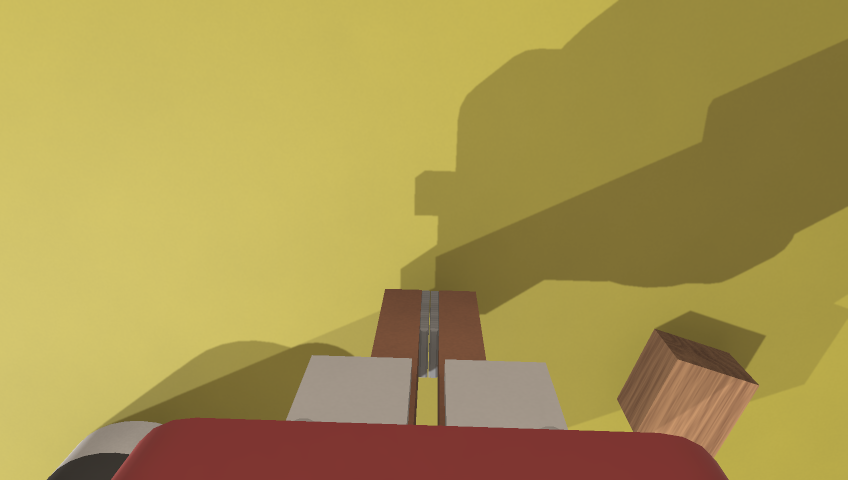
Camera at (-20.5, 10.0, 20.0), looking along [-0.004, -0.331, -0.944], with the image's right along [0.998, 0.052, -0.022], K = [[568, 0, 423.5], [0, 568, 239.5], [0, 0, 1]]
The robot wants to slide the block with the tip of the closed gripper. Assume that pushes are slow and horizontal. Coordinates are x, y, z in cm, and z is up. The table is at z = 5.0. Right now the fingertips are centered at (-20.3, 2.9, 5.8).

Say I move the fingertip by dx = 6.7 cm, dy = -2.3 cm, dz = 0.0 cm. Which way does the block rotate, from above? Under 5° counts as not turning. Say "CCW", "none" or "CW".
CCW

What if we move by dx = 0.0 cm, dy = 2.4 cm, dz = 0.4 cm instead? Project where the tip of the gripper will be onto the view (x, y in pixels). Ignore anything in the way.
(434, 236)
